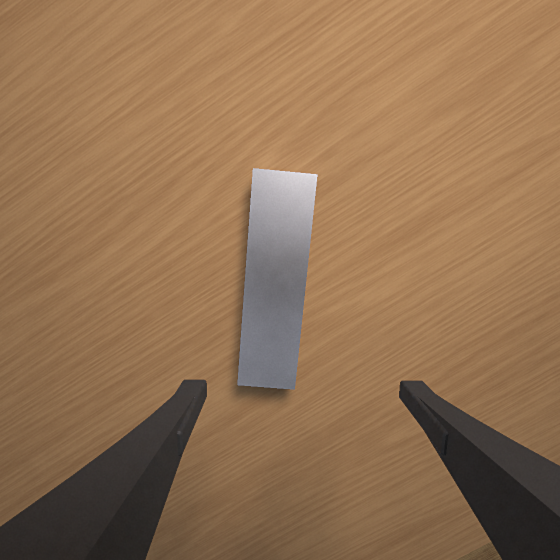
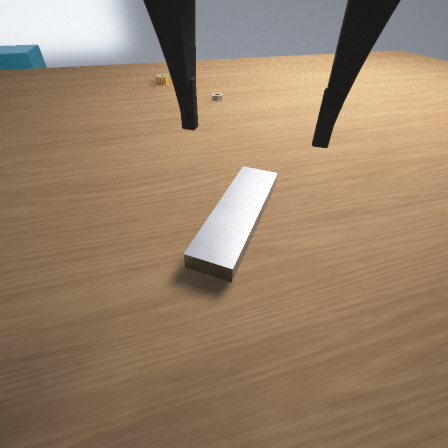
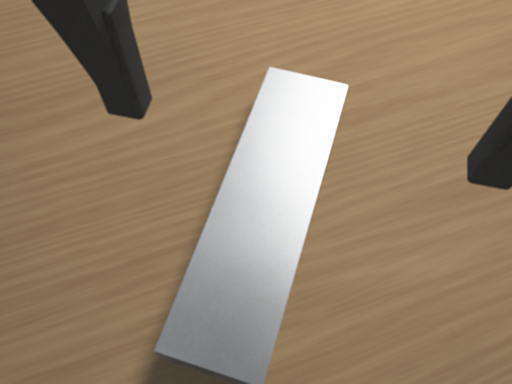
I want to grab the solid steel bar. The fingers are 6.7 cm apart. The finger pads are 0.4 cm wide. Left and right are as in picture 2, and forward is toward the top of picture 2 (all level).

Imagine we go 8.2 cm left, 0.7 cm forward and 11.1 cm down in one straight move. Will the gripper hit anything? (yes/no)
yes
